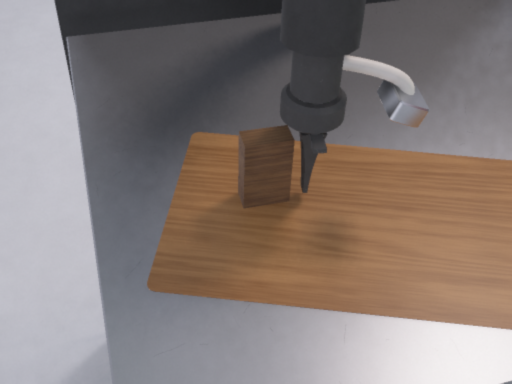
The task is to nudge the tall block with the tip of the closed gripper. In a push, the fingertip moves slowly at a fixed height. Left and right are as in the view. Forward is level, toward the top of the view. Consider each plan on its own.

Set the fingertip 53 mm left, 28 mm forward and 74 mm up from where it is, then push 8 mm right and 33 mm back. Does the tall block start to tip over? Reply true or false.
true

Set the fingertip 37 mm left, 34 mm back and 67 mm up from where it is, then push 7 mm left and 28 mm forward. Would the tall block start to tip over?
Yes

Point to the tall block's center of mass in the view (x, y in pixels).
[265, 167]

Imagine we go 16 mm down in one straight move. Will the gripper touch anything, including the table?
Yes.

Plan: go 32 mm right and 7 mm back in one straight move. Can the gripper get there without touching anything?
Yes
